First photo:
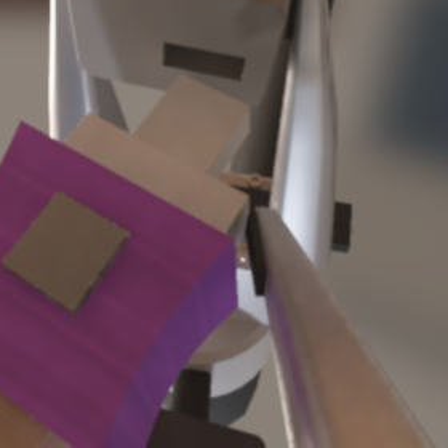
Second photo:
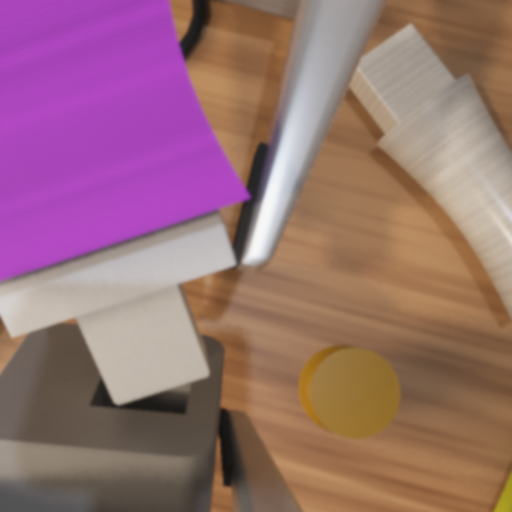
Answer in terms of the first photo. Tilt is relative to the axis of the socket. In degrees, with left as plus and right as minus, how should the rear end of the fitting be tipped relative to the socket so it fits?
-20.9°

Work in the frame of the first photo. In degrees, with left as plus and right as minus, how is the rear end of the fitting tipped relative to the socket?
+20.9°

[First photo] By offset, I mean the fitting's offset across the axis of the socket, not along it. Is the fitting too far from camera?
Yes

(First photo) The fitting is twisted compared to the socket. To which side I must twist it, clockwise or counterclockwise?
Clockwise

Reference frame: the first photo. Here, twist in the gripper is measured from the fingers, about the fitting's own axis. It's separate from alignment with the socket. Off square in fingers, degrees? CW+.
-8.5°

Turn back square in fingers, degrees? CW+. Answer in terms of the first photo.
+8.5°

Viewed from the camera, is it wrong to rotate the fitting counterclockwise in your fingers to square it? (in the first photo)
Yes

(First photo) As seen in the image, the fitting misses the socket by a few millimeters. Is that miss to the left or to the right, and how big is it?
To the right, 4.2 mm

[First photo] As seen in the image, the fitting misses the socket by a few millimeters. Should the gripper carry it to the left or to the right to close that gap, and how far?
To the left, 4.2 mm

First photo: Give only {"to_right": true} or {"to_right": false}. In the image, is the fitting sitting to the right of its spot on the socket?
{"to_right": true}
